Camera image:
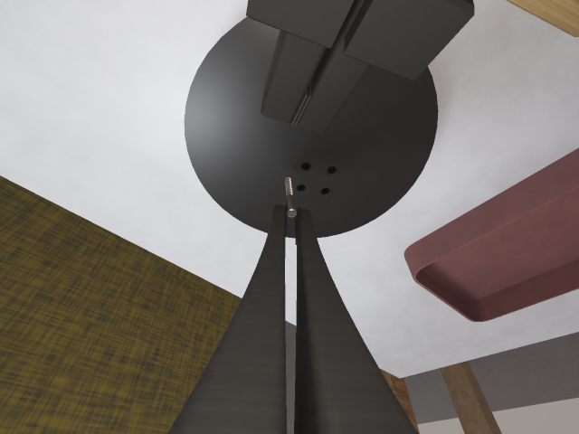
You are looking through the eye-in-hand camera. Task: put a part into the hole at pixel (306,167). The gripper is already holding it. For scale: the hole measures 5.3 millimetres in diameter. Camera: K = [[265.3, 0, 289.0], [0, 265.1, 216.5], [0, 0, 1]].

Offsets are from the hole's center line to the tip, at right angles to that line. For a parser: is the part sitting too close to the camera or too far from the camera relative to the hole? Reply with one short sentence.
It is too far from the camera.
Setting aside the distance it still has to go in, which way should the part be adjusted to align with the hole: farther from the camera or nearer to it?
Nearer
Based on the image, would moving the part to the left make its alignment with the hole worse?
Yes
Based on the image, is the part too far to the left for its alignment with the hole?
Yes
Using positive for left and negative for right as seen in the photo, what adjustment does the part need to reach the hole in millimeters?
-11.8 mm
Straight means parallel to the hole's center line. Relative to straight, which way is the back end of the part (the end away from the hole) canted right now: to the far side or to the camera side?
Far side
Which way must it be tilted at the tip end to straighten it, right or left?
right
